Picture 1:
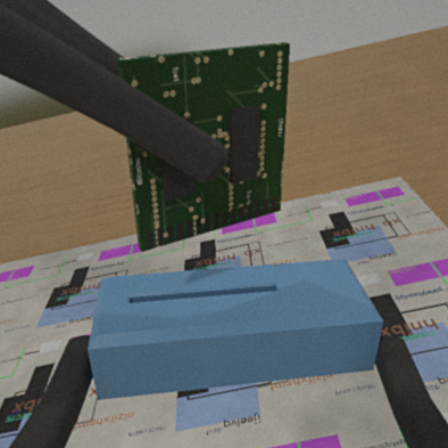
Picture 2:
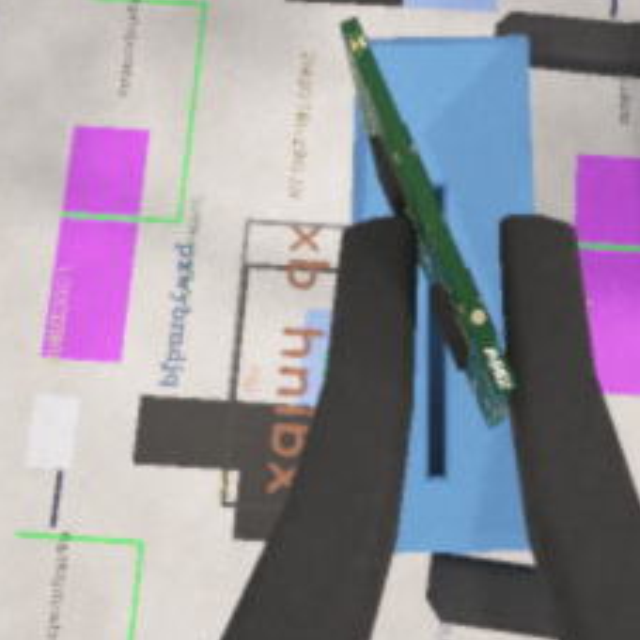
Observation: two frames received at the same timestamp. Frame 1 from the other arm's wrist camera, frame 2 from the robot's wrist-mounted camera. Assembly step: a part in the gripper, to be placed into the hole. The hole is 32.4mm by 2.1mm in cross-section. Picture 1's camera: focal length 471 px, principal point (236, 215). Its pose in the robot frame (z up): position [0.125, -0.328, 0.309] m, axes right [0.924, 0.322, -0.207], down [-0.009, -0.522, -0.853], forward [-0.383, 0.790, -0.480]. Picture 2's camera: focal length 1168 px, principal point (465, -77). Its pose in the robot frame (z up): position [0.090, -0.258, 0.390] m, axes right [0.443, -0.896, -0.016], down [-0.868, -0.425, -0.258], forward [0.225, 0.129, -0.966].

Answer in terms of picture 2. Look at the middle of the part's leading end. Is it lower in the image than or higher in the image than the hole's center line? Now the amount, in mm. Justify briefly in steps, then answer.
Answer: Leading end at (432, 274), hole at (436, 322)
Gap along the axis ≈ 15.9 mm
Pushed straight in, it lands at (435, 300)
Its miss has a component of 21.8 px toward the top of the picture
Scale that way ≈ 8.93 px/mm
Offset = 21.8 / 8.93 = 2.4 mm
=> Higher, 2.4 mm
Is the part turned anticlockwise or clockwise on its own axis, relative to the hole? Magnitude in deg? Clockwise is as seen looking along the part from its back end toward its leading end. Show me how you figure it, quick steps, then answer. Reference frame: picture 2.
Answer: Across its leading end, its midline runs from (425, 278) to (439, 271)
Matched to the hole, that would run from (424, 275) to (439, 274)
So it's rolled about 23° anticlockwise
=> Anticlockwise, 23°
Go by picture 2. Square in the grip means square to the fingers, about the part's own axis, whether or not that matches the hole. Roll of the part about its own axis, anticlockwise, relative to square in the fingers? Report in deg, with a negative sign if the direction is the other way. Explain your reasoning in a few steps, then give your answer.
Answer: Across its leading end, its midline runs from (425, 278) to (439, 271)
Square in the fingers, that would run from (424, 275) to (439, 274)
So it's rolled about 23° anticlockwise
=> 23
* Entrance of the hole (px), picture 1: (204, 292)
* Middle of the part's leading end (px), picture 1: (214, 228)
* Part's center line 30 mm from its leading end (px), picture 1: (211, 79)
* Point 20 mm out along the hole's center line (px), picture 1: (202, 212)
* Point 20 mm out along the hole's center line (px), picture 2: (432, 292)
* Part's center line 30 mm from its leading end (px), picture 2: (423, 205)
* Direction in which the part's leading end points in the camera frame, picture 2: [0.00, 0.46, 0.89]
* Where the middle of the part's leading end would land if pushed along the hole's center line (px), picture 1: (215, 291)
